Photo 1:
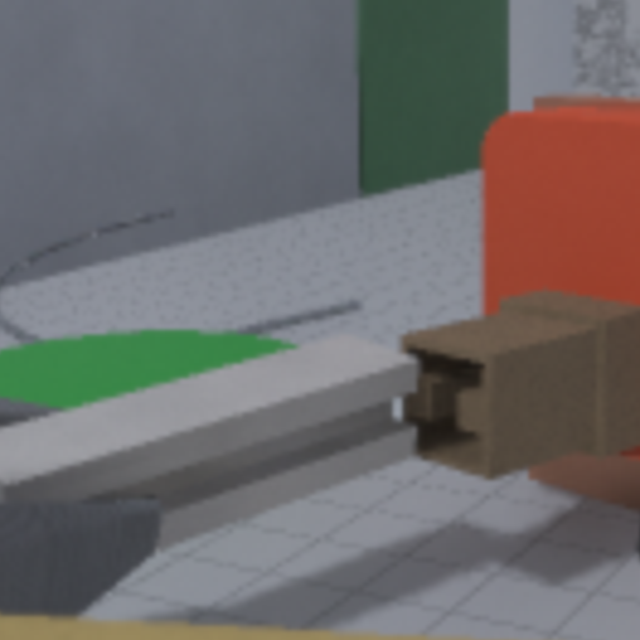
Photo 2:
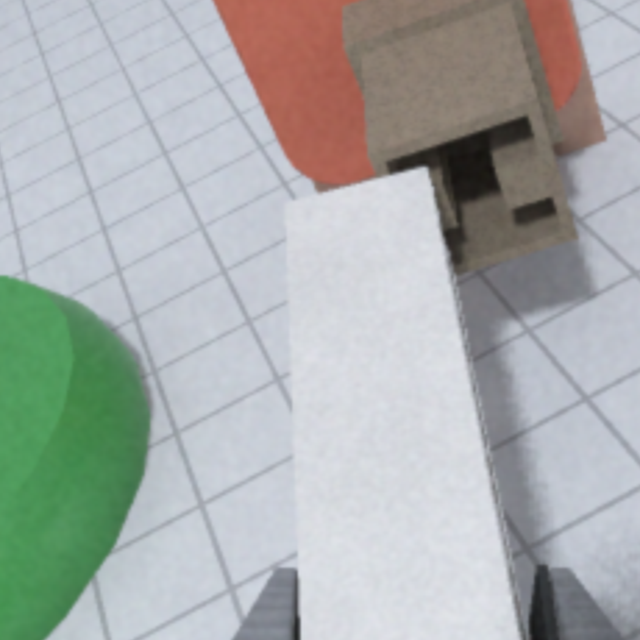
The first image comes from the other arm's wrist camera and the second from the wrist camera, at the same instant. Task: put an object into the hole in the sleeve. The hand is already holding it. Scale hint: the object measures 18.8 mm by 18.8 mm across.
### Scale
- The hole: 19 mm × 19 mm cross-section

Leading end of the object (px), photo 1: (380,394)
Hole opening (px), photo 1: (444,406)
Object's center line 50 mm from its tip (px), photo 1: (157,465)
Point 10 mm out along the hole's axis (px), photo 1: (403,417)
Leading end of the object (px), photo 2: (372,241)
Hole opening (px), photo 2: (476,198)
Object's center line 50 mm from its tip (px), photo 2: (408,528)
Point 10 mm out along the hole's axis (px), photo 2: (484,241)
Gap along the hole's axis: 2.0 mm
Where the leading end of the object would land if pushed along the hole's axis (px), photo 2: (372,232)
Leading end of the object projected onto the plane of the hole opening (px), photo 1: (388,392)

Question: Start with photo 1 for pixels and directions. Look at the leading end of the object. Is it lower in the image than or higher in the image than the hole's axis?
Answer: Higher

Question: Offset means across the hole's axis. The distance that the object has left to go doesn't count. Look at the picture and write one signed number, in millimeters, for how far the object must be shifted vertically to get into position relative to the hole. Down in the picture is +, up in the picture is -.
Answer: +5.1 mm

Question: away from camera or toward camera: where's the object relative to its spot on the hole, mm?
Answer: away from camera, 13.8 mm

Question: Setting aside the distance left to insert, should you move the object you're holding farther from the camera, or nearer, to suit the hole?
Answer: Nearer

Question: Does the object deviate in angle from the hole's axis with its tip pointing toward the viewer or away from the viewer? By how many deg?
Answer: Away, 0.8°

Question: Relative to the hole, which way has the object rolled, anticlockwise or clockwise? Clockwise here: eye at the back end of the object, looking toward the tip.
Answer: Clockwise

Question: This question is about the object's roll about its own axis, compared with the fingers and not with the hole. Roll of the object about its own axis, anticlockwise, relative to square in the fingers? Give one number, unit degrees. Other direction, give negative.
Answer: 14.2

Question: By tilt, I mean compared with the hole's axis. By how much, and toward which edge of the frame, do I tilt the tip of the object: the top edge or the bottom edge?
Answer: 2.4° toward the bottom edge

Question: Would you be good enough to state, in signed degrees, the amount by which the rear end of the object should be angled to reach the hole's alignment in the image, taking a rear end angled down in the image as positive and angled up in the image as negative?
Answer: -2.4°
